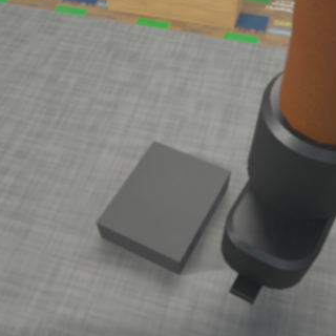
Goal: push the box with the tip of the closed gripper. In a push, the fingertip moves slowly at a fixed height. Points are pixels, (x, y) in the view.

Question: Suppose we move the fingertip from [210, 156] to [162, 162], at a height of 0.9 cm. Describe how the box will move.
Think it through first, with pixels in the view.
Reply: In the view, it goes mostly left.
The center of mass is at [166, 204].
The push's line passes above the center of mass.
Pushing left, above the center of mass, turns it counterclockwise.
Answer: It slides, and turns counterclockwise by about 20° (seen from above).
